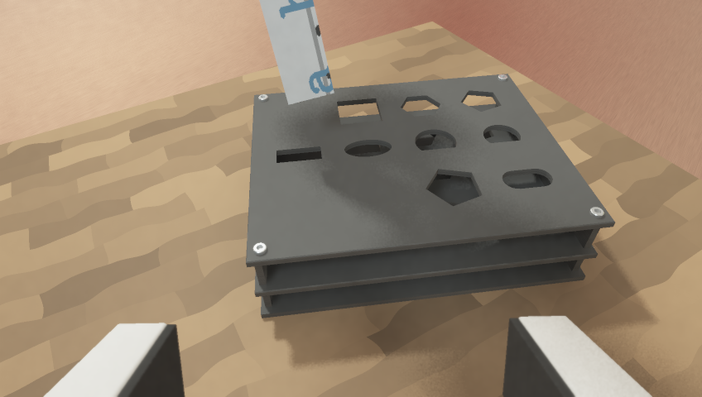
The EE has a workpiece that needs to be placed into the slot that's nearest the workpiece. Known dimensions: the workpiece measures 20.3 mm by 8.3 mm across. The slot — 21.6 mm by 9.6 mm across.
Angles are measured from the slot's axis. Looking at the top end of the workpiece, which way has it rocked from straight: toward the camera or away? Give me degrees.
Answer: Away from the camera, 17°

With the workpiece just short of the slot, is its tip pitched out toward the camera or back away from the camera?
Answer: Out toward the camera

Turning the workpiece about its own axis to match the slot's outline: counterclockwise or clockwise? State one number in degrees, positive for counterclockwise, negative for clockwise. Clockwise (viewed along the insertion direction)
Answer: -6

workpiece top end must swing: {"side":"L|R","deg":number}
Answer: {"side":"R","deg":8}

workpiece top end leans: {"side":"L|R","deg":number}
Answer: {"side":"L","deg":8}

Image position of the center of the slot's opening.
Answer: [298, 154]

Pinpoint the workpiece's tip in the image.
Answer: [310, 96]

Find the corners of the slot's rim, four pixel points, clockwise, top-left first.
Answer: [276, 150], [320, 146], [322, 158], [276, 163]

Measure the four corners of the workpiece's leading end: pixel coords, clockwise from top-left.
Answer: [287, 100], [331, 89], [334, 93], [288, 105]

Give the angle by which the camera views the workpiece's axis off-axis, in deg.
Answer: 76

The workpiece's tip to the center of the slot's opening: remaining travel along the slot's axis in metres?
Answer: 0.0315 m

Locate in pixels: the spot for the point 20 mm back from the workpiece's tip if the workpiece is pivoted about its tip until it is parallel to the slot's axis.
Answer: [306, 54]

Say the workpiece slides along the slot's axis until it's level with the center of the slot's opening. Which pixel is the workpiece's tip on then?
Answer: [315, 153]
